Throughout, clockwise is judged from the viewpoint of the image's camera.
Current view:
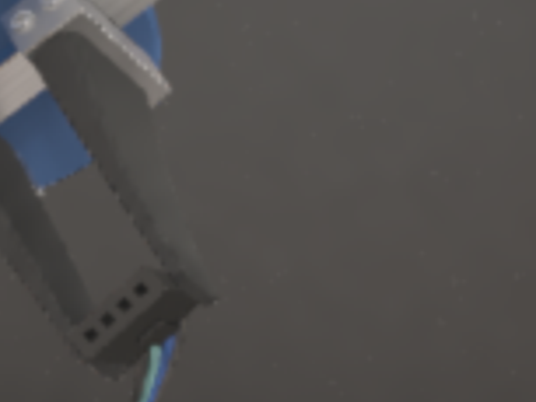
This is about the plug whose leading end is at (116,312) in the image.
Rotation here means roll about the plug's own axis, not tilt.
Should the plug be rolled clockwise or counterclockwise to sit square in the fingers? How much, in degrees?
Clockwise, 5°
